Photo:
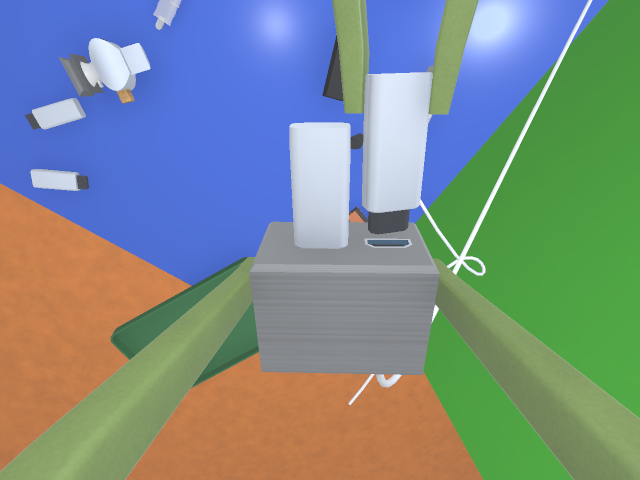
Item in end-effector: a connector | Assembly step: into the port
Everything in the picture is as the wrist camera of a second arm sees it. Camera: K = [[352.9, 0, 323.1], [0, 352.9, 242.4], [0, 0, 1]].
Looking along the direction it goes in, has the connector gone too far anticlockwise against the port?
Yes
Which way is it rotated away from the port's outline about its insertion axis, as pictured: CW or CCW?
CCW
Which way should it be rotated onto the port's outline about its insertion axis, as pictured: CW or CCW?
CW
